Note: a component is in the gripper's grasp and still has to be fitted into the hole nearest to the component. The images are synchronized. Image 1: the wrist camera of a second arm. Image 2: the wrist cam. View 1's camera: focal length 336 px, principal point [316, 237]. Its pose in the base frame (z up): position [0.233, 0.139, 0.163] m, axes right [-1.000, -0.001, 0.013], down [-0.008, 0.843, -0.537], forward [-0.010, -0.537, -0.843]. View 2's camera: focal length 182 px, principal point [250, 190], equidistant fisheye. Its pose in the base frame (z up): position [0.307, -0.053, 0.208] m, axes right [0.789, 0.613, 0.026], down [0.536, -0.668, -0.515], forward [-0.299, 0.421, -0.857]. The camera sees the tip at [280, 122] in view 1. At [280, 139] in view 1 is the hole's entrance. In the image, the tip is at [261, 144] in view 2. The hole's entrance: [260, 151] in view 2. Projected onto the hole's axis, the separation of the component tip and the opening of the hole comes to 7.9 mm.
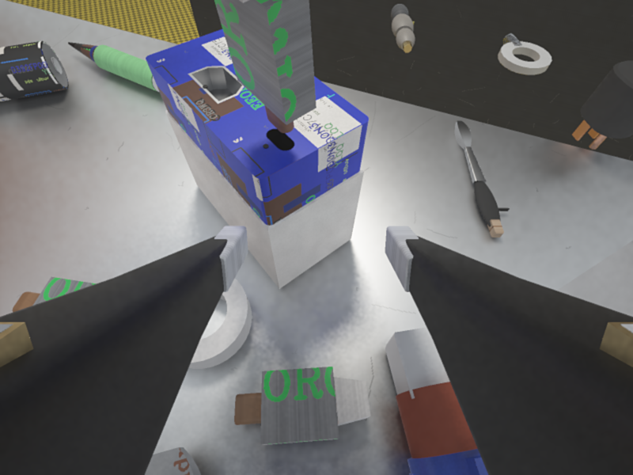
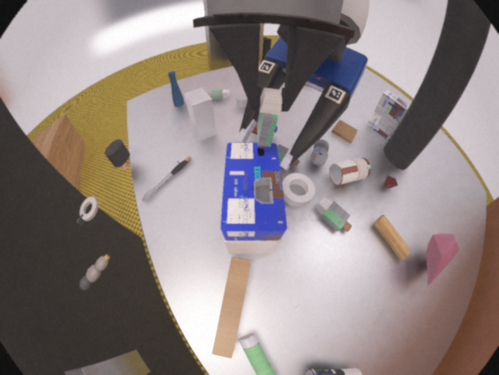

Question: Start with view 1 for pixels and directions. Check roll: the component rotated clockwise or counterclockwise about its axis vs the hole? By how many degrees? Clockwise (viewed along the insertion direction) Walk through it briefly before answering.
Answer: Across its tip, its midline runs from [274, 126] to [287, 119]
Matched to the hole, that would run from [274, 126] to [286, 119]
So it's rolled about 1° clockwise
So: 1 degree clockwise
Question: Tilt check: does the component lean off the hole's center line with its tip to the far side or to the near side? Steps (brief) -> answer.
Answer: If it were straight, the component would be seen about 51° from end-on
It's seen about 49° from end-on
Its tail end leans 51 - 49 = 2° to the near side, so its tip points to the far side
So: Far side
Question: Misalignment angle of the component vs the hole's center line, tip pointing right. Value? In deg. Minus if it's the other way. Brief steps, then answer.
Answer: Tip at [280, 122]
30 mm back along its center line: [262, 27]
If it were straight, that would be at [271, 23]
The difference has a component of 9.0 px left
At about 4.04 px/mm, that's 9.0 / 4.04 = 2.2 mm
Its tail end leans asin(2.2 / 30) = 4° that way, so its tip points right
So: 4
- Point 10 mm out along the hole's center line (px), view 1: [277, 115]
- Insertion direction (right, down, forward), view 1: [-0.01, 0.54, 0.84]
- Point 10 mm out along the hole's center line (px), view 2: [261, 143]
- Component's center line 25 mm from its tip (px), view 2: [266, 123]
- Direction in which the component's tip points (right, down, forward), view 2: [-0.11, 0.51, 0.85]
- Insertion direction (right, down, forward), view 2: [-0.03, 0.52, 0.86]
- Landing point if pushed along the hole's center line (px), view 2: [260, 150]
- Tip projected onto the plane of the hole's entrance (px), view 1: [282, 141]
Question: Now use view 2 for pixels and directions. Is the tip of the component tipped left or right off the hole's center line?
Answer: Left
